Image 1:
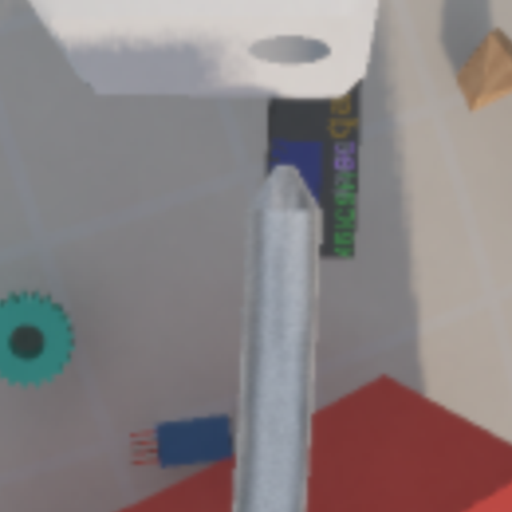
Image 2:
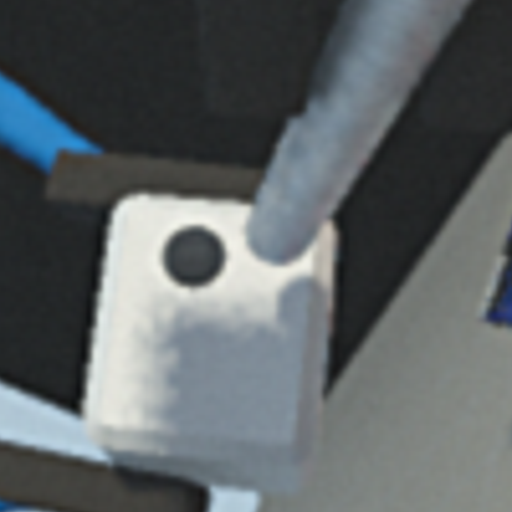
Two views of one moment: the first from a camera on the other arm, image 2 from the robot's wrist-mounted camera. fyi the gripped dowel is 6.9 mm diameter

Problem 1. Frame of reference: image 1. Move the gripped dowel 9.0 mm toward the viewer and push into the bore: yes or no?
No. Swing the gripped dowel's rear end 11 degrees toward the viewer, pivoting on its tip. Then make that move, and push it straight in.
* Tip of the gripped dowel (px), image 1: (285, 165)
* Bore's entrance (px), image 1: (289, 50)
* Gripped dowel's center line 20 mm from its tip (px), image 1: (277, 378)
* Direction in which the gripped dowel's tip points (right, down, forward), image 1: [0.04, -1.00, 0.09]
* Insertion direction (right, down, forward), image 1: [0.06, -0.96, 0.28]
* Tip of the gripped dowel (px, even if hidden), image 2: (272, 244)
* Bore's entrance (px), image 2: (194, 256)
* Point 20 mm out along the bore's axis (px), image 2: (174, 192)
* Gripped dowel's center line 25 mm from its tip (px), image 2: (317, 161)
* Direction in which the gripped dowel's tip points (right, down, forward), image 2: [-0.14, 0.24, 0.96]
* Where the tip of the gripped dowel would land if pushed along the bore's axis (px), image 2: (274, 267)
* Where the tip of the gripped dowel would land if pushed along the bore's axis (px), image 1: (286, 83)
